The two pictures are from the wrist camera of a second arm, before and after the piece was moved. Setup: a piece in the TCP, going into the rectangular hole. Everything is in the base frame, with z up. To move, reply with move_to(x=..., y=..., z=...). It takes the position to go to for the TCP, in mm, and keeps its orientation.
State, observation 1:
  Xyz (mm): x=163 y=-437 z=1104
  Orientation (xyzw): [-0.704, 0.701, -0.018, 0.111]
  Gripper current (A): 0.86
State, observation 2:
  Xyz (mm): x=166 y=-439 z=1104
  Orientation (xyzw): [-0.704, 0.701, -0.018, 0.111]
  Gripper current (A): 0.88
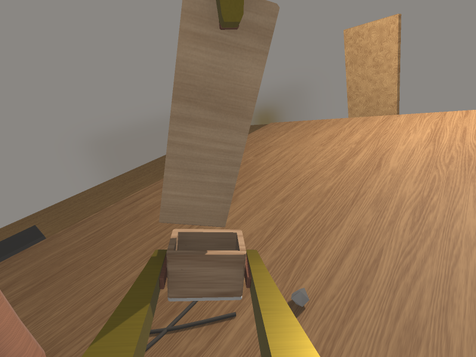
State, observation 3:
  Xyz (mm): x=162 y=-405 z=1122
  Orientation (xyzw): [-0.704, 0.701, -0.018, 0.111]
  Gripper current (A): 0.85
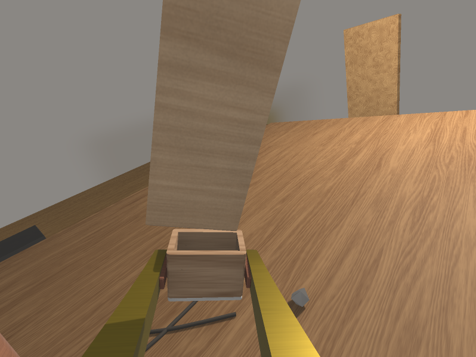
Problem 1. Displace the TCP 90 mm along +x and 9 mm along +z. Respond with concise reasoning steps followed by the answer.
Now at x=162 y=-405 z=1122
Move by x=90 y=0 z=9
x: 162 + 90 = 252
y: -405 + 0 = -405
z: 1122 + 9 = 1131
Answer: move_to(x=252, y=-405, z=1131)
